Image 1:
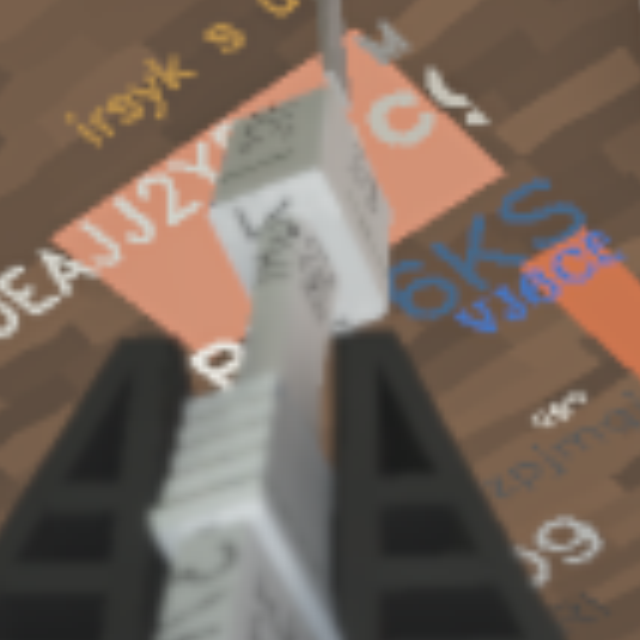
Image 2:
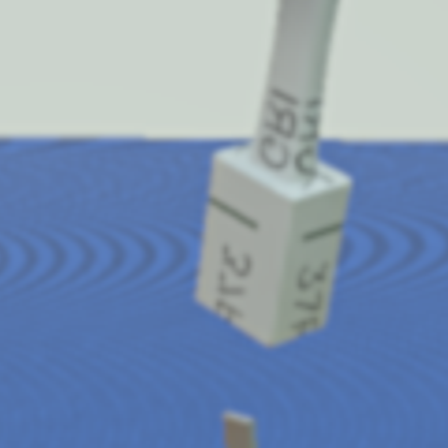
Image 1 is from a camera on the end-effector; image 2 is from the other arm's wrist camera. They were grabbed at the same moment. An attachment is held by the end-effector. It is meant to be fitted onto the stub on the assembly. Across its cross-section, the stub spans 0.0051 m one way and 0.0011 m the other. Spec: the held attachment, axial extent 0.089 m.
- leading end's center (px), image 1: (312, 167)
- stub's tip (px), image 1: (337, 91)
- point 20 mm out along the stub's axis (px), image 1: (351, 229)
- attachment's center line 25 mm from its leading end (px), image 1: (293, 292)
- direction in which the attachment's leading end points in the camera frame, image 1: [-0.02, -0.28, 0.96]
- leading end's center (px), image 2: (259, 313)
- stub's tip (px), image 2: (238, 417)
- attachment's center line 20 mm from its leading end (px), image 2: (282, 164)
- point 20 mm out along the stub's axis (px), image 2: (227, 264)
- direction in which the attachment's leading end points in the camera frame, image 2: [-0.06, 0.80, 0.60]
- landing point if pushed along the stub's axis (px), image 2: (266, 417)
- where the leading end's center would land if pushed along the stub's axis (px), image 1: (304, 76)
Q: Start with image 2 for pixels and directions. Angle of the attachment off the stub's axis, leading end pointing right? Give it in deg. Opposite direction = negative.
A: -11
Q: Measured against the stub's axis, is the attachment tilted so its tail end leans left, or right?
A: right
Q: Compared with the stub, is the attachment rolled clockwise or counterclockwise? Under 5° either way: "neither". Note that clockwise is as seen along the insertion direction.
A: neither
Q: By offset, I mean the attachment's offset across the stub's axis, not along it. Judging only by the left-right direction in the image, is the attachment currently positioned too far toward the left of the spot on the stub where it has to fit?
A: No
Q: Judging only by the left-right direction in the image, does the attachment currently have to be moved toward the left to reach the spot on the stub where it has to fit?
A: Yes
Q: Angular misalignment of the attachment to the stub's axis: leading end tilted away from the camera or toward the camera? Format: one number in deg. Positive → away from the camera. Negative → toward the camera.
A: 15
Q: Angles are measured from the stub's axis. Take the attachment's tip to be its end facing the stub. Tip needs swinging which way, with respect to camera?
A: Toward the camera.
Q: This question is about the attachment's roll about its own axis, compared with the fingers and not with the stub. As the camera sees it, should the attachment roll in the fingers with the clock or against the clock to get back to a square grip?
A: with the clock
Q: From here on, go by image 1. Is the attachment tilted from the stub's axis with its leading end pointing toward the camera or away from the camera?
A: away
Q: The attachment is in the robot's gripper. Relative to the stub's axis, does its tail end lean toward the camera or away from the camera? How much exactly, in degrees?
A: 18° toward
